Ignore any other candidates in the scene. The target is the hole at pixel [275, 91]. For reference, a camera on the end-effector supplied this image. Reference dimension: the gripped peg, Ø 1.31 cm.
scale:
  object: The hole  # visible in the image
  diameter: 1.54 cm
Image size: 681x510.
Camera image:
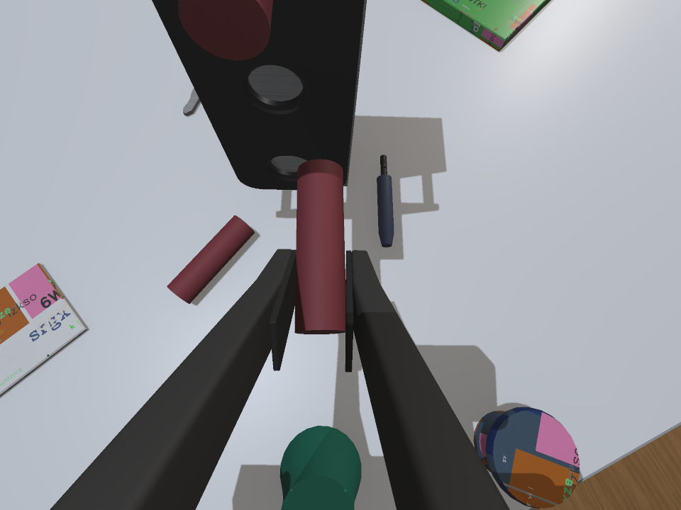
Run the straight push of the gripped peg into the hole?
Not yet. Move the gripped peg 14 mm left and 8 mm closer to the camera. Then slide it straight in.
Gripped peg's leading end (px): [320, 171]
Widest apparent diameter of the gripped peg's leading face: 45 px
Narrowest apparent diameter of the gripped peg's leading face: 23 px
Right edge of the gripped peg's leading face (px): [342, 172]
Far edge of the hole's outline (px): [276, 110]
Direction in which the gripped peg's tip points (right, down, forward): [-0.02, -0.96, 0.29]
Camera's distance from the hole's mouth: 11.1 cm
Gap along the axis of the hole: 20 mm
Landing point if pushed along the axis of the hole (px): [321, 115]
